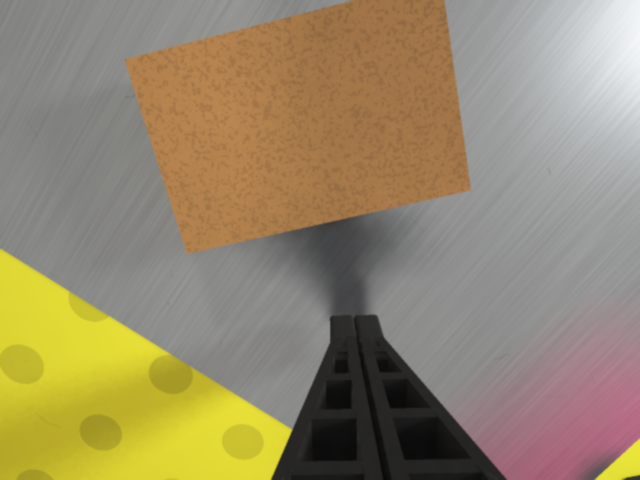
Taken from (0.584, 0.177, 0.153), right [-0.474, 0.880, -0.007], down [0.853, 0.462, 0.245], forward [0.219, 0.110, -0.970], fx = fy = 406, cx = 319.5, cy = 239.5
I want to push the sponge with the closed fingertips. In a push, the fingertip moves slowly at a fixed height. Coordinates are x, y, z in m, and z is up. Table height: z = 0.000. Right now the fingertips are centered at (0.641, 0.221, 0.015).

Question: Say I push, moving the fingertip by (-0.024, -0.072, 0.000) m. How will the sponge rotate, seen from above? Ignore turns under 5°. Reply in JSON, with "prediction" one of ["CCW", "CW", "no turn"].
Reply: {"prediction": "CW"}

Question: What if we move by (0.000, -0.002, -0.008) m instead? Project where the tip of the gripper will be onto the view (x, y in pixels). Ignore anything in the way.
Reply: (348, 324)
